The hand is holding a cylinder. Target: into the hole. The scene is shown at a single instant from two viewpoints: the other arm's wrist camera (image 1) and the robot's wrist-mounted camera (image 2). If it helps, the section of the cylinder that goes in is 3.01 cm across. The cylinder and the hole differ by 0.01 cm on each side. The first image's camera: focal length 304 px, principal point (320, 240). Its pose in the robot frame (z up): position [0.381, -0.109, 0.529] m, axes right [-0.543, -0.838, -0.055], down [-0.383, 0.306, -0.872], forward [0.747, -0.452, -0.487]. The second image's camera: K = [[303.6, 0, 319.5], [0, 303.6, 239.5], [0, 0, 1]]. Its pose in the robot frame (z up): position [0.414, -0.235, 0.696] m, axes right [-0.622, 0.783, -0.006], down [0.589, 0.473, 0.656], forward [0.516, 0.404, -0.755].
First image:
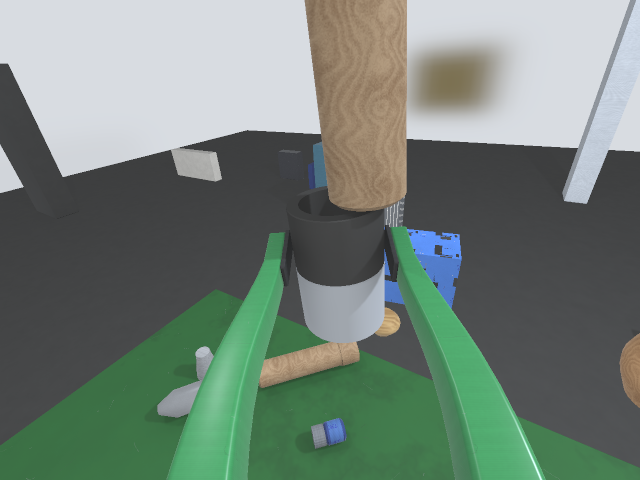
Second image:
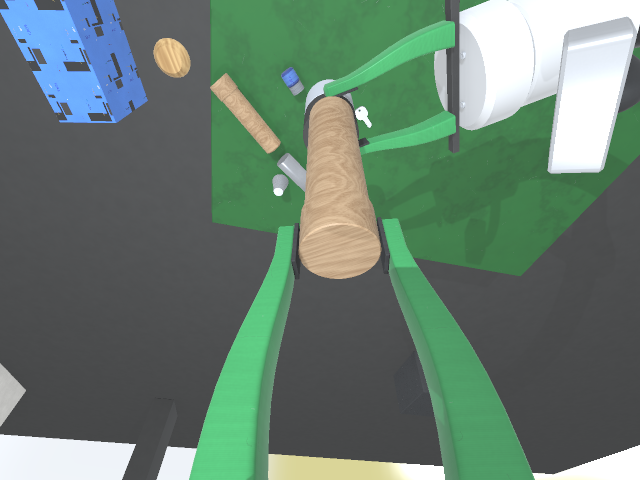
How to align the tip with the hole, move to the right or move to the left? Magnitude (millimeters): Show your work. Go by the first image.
Tip at (367, 198), hole at (334, 200)
Gap along the axis ≈ 1.4 mm
Pushed straight in, it lands at (367, 201)
Its miss has a component of 32.6 px to the right
Scale that way ≈ 2.47 px/mm
Offset = 32.6 / 2.47 = 13.2 mm
Answer: Left, 13.2 mm

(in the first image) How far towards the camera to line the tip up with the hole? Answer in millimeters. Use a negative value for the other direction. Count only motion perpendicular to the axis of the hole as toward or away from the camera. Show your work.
The first image: tip at (367, 198), hole at (334, 200)
The second image: tip at (331, 117), hole at (330, 136)
Let g be the gap along the axis, d the offset away from the first image's camera, and s the offset to the right in the first image
s ≈ 13.2 mm
In the first image it looks -0.2 mm out along the axis: 0.93 g + 0.37 d - 0.02 s = -0.2
In the second image it looks 1.0 mm across the axis (right is positive): -0.98 d - 0.17 s = 1.0
Solving: g = 1.4 mm, d = -3.3 mm
Answer: -3.3

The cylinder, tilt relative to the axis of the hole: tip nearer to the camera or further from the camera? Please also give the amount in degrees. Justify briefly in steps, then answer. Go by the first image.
If it were straight, the cylinder would be seen about 69° from end-on
It's seen about 69° from end-on
Its rear end leans 69 - 69 = 0°
Answer: 0°

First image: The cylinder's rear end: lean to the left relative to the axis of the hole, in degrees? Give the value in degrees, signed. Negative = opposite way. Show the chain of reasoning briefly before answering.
Tip at (367, 198)
50 mm back along its center line: (358, 51)
If it were straight, that would be at (362, 51)
The difference has a component of 4.6 px to the left
At about 3.17 px/mm, that's 4.6 / 3.17 = 1.5 mm
Its rear end leans asin(1.5 / 50) = 2° that way, so its tip points to the right
Answer: 2
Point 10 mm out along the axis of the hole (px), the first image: (332, 177)
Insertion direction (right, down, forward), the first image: [0.10, 0.87, 0.48]
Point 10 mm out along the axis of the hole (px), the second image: (331, 142)
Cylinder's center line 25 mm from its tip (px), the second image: (332, 134)
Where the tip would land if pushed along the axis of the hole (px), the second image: (331, 117)
